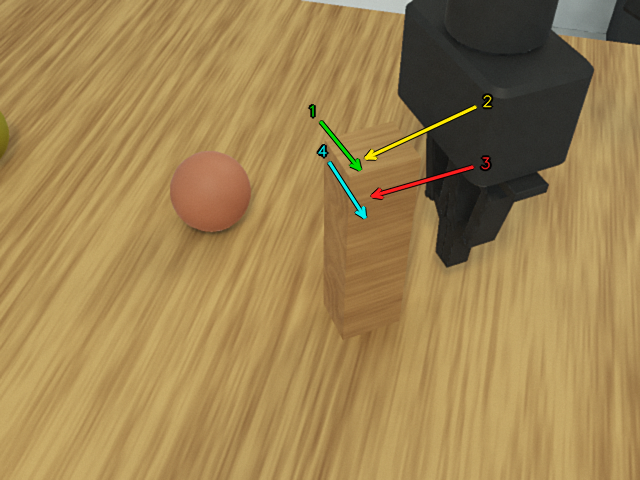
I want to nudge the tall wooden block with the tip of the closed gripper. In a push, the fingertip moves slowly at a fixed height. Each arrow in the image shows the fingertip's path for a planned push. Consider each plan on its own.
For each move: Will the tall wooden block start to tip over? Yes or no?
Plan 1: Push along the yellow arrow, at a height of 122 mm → Yes
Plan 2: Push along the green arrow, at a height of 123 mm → Yes
